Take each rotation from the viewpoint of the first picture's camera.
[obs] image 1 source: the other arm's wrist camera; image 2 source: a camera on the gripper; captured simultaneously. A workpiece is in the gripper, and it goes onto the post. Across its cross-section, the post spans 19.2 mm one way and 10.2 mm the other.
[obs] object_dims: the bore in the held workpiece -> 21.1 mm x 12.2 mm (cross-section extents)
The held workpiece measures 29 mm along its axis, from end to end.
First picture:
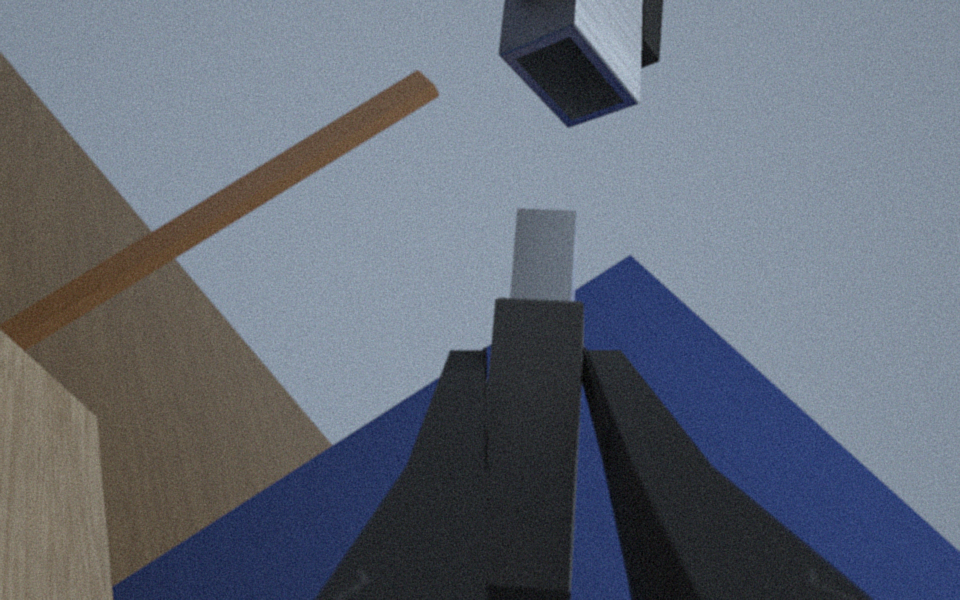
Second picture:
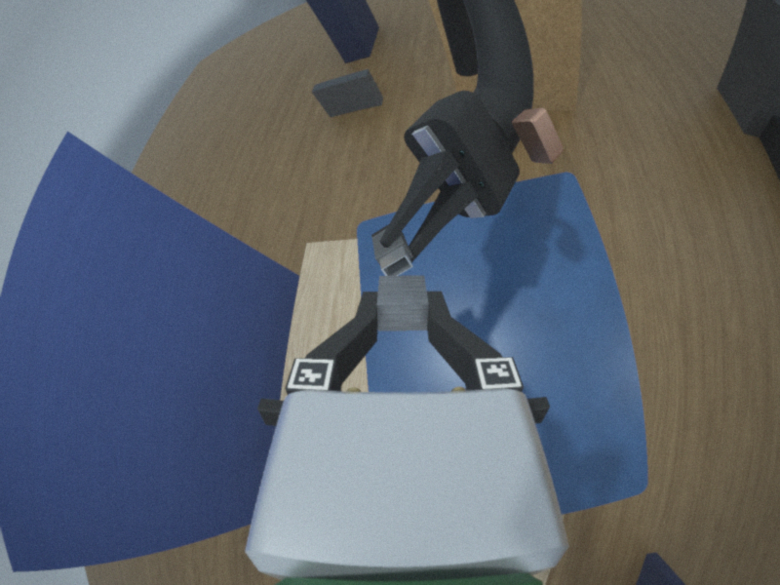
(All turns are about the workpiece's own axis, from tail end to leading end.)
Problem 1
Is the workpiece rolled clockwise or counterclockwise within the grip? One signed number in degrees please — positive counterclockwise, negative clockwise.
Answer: 0
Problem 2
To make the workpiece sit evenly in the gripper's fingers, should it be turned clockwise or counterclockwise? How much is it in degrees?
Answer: 0°
